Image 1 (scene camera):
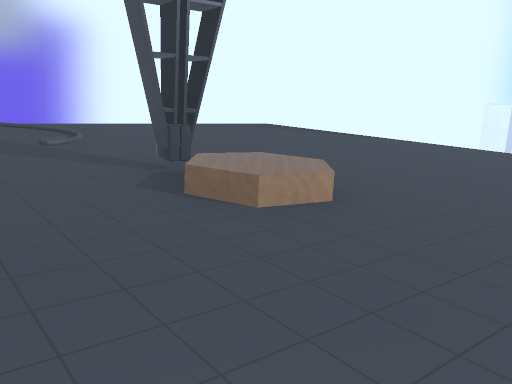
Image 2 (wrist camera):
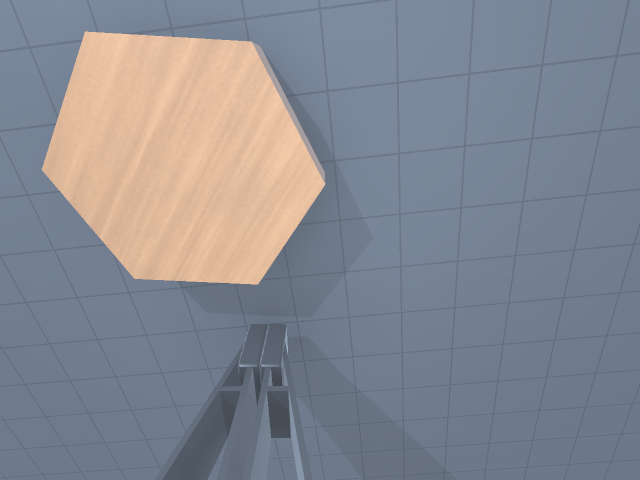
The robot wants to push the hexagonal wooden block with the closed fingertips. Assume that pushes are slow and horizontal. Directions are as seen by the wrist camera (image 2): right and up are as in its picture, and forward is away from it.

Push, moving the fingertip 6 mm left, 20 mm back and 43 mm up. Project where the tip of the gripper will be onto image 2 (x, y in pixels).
(238, 215)

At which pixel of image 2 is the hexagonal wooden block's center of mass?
(192, 171)

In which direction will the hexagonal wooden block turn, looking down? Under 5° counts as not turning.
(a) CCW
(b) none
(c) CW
a
